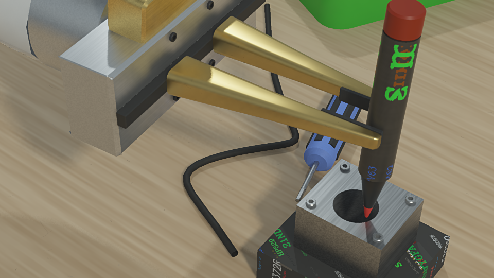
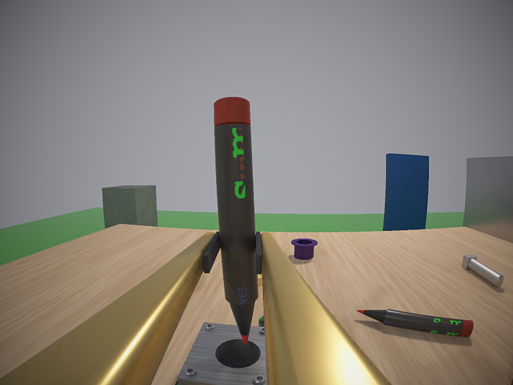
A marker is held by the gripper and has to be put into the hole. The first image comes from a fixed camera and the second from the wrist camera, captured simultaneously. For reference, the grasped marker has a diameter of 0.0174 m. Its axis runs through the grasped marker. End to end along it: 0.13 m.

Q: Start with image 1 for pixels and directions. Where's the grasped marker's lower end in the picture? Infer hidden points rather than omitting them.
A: (366, 216)
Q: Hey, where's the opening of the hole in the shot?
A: (355, 205)
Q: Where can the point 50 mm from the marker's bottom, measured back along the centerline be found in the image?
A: (380, 144)
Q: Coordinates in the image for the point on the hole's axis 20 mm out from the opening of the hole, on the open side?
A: (359, 179)
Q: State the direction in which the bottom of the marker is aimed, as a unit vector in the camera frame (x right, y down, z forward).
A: [-0.06, 0.76, 0.65]
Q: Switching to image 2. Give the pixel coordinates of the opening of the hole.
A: (237, 352)
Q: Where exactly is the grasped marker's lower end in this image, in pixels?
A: (245, 343)
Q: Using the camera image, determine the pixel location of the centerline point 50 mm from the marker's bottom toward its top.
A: (239, 266)
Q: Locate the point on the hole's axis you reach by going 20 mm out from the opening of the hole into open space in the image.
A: (236, 325)
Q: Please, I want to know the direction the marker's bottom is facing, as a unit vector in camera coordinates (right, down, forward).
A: [0.04, 1.00, 0.07]
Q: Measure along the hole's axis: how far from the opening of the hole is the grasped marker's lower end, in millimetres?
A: 0 mm
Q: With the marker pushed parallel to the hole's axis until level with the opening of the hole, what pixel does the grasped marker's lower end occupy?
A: (245, 343)
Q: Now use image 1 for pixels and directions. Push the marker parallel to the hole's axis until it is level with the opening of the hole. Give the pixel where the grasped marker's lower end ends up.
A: (366, 216)
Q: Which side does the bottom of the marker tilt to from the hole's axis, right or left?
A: Left
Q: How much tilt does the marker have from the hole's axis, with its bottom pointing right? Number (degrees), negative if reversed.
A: -1.7
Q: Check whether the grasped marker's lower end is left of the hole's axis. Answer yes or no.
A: No
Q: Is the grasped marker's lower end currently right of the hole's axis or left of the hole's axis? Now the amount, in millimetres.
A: Right, 6 mm
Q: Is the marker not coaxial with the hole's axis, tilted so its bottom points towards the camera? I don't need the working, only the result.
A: Yes
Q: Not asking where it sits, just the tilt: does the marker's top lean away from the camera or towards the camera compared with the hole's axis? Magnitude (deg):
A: Away, 2.0 deg
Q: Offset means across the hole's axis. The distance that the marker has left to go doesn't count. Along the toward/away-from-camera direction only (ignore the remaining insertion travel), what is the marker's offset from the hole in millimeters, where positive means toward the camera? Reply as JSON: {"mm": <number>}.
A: {"mm": 7}
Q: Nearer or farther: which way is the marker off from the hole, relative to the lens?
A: Nearer
